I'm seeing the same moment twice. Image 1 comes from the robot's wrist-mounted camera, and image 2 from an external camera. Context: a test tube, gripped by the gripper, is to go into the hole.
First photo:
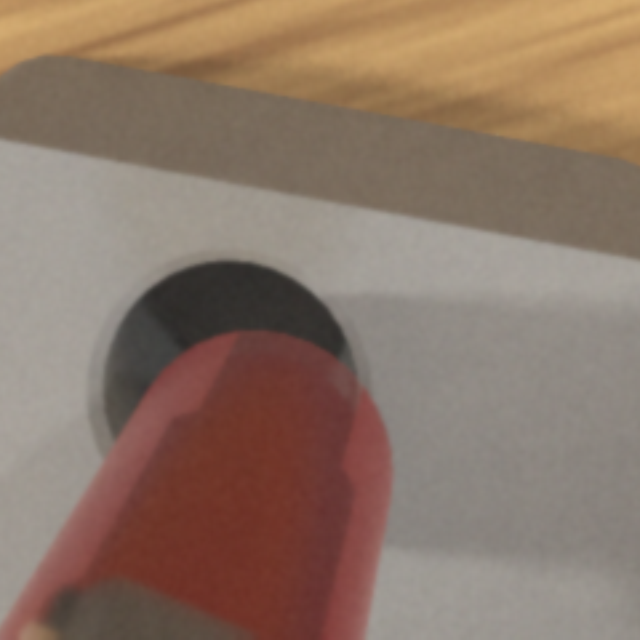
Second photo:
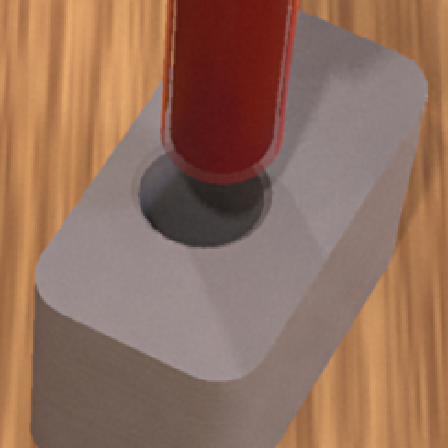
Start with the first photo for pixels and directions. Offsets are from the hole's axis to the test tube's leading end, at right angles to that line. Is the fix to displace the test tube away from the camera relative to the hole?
No
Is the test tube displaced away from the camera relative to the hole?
Yes
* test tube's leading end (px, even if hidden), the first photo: (261, 462)
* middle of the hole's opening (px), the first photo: (228, 394)
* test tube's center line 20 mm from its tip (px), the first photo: (231, 539)
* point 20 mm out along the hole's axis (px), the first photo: (211, 459)
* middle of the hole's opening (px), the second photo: (201, 191)
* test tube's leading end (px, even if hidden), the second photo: (221, 134)
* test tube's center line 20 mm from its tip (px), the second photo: (225, 80)
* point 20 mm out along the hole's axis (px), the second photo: (208, 135)
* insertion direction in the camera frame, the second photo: [0.00, 0.49, 0.87]
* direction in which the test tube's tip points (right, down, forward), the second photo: [0.03, 0.44, 0.90]
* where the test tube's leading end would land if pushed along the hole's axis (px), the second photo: (215, 178)
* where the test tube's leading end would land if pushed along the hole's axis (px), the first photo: (271, 412)
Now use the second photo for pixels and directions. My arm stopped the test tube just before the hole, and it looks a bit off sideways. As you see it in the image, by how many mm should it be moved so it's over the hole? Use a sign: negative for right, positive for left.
+2.7 mm
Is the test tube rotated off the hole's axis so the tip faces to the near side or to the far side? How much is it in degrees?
4° to the far side
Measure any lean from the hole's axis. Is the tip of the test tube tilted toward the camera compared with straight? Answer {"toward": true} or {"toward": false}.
{"toward": false}
